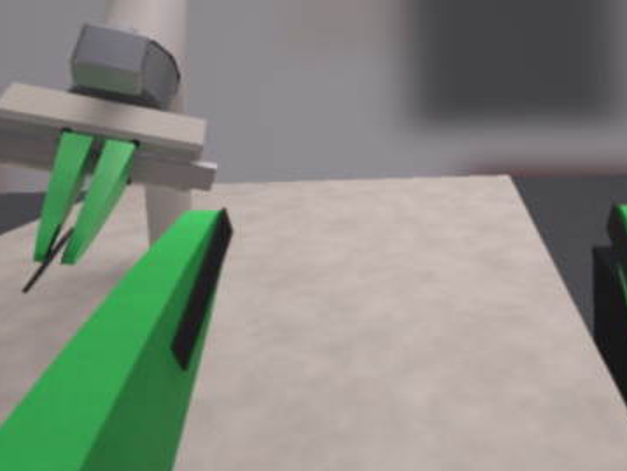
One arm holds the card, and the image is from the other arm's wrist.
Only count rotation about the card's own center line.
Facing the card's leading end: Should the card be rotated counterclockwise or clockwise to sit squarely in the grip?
Counterclockwise
